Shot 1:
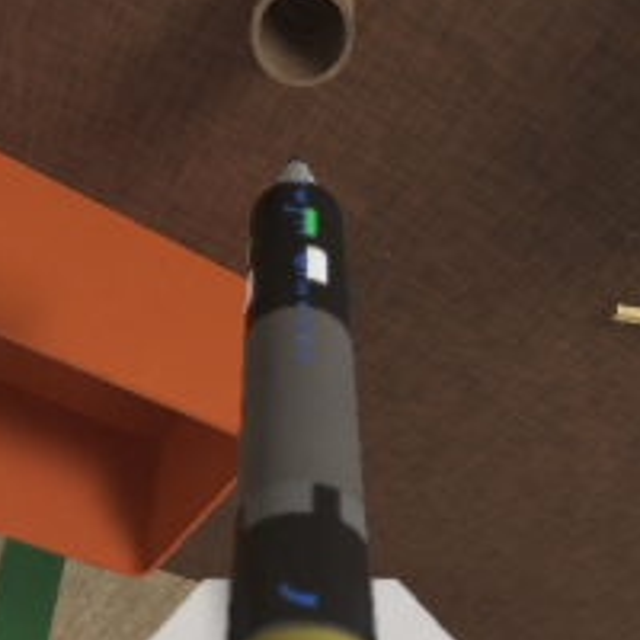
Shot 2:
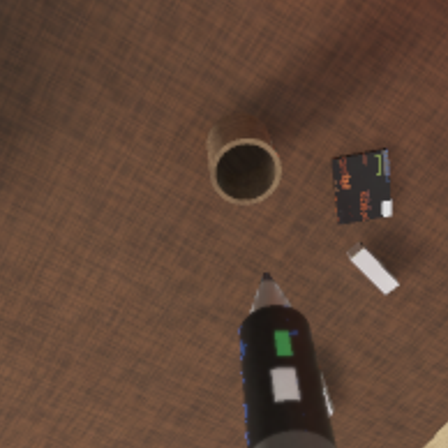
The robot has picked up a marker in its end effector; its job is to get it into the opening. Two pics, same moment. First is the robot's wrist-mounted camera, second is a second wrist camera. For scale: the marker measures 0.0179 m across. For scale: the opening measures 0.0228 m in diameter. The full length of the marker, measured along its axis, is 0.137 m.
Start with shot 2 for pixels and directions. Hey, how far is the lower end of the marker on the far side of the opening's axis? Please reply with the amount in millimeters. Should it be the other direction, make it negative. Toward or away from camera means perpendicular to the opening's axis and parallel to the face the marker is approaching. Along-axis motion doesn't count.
5.7
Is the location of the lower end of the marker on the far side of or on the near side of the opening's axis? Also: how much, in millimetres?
5.7 mm to the far side
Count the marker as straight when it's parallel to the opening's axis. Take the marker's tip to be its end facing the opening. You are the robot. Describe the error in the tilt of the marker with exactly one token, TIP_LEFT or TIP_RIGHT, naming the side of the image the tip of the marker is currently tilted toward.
TIP_RIGHT
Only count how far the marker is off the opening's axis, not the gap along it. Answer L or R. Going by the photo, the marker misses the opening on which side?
L
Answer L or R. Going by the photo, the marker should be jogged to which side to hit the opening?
R
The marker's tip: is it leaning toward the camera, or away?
toward
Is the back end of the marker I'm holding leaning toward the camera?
No.
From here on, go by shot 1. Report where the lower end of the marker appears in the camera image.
(295, 159)
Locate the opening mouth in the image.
(302, 35)
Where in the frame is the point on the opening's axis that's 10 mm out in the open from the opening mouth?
(301, 54)
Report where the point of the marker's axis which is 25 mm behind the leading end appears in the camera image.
(296, 223)
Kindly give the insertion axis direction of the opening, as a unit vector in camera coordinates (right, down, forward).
[0.03, -0.82, 0.57]
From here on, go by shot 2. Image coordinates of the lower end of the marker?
(266, 274)
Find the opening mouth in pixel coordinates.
(245, 172)
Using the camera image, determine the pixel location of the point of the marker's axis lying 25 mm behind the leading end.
(274, 332)
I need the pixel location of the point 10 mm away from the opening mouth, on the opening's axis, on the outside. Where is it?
(248, 182)
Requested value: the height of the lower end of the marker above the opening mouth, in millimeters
65.4
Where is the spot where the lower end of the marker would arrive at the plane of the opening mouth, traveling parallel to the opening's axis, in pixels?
(244, 187)
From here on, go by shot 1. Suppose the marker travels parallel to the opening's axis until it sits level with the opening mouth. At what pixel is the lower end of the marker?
(303, 10)
